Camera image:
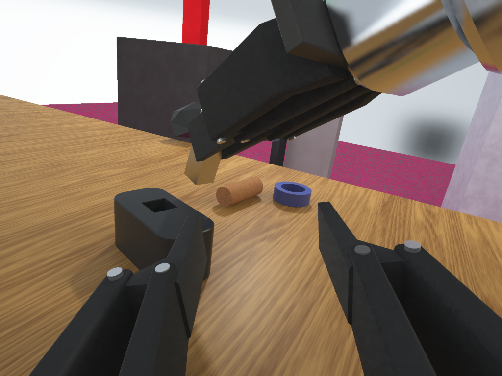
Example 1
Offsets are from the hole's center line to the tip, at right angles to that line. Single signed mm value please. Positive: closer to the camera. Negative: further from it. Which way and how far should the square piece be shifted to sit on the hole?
20.9
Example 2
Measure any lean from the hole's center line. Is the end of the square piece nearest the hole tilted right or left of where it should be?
left
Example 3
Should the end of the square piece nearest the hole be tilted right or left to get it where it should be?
right
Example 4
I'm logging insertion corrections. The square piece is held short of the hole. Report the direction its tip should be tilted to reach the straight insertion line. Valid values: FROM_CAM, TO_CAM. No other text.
TO_CAM
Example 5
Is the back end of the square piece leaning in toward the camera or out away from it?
toward
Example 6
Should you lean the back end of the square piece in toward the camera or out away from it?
away
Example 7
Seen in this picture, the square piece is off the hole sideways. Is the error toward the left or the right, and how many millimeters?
Toward the right, 22.7 mm
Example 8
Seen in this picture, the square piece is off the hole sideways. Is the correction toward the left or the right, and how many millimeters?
Toward the left, 22.7 mm
